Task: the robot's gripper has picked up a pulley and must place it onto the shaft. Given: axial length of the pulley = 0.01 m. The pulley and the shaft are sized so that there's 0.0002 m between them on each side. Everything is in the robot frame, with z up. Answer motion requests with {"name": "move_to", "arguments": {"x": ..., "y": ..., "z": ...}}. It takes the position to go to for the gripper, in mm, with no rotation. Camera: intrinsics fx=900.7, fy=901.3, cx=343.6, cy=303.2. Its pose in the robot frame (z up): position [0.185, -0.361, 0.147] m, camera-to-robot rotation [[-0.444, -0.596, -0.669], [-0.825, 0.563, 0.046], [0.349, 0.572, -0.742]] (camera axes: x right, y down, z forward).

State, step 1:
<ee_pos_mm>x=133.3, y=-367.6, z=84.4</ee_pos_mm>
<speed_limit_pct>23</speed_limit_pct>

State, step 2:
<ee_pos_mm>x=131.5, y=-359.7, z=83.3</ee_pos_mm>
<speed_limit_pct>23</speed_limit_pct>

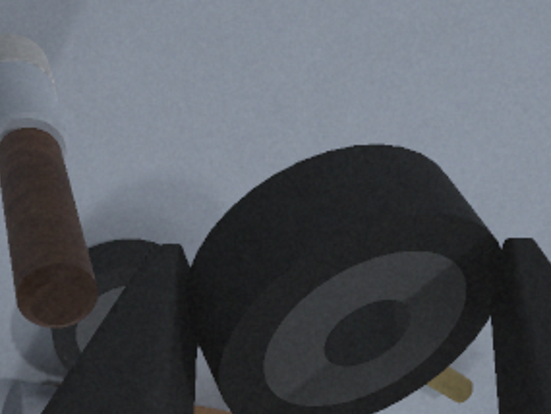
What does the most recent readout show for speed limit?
23%

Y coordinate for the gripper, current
-359.7 mm

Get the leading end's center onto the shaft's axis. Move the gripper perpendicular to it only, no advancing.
{"name": "move_to", "arguments": {"x": 136.5, "y": -333.7, "z": 83.3}}

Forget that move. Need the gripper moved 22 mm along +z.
{"name": "move_to", "arguments": {"x": 131.5, "y": -359.7, "z": 105.3}}

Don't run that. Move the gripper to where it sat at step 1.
{"name": "move_to", "arguments": {"x": 133.3, "y": -367.6, "z": 84.4}}
